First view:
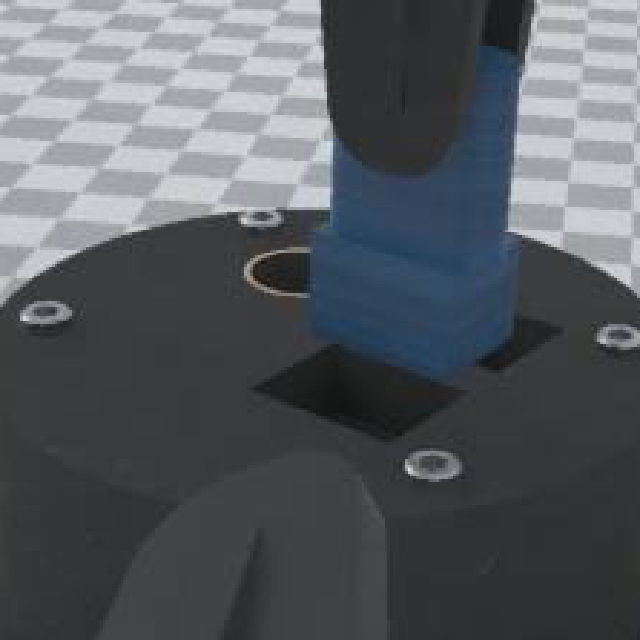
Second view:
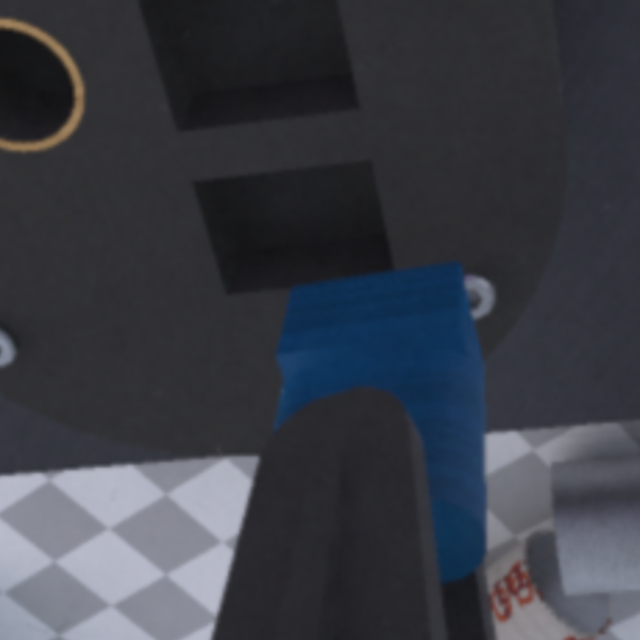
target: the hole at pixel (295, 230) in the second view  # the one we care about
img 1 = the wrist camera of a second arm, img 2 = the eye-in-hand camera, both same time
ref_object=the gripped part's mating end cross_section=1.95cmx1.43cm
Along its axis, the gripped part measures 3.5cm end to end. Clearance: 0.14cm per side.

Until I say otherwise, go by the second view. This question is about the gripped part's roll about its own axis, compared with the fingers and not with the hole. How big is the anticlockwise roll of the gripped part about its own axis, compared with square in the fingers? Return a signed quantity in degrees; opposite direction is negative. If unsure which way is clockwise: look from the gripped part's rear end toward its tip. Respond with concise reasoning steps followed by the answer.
Across its tip, its midline runs from (311, 333) to (468, 310)
Square in the fingers, that would run from (316, 344) to (464, 299)
So it's rolled about 10° clockwise
Final answer: -10
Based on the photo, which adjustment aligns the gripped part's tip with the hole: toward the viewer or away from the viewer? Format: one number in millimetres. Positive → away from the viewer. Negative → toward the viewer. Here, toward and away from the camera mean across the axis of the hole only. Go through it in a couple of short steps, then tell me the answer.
The second view: tip at (389, 322), hole at (295, 230)
The first view: tip at (410, 338), hole at (359, 390)
Let g be the gap along the axis, d the offset away from the second view's camera, and s the offset to the right in the second view
s ≈ 13.0 mm
In the second view it looks 7.6 mm out along the axis: 0.56 g + 0.83 d - 0.06 s = 7.6
In the first view it looks 6.3 mm out along the axis: 0.88 g - 0.25 d - 0.4 s = 6.3
Solving: g = 13.4 mm, d = 1.1 mm
Final answer: -1.1
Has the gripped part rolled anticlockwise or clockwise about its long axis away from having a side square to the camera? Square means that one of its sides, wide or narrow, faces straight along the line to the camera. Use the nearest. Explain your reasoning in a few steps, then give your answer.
Across its tip, its midline runs from (311, 333) to (468, 310)
Square to the camera, that would run from (309, 314) to (469, 329)
So it's rolled about 17° anticlockwise
Final answer: Anticlockwise
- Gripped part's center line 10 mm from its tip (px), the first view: (415, 260)
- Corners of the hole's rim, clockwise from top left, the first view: (249, 389), (333, 343), (468, 392), (388, 443)
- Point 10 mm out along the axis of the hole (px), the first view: (360, 320)
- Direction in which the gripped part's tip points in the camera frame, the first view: [-0.09, 0.86, 0.50]
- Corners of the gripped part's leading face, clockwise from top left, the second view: (296, 285), (456, 260), (479, 357), (325, 379)
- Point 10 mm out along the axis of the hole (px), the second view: (283, 276)
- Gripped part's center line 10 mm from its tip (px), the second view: (384, 376)
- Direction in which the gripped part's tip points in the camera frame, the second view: [0.04, -0.49, 0.87]
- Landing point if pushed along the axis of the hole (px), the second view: (397, 257)
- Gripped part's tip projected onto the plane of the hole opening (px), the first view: (407, 436)
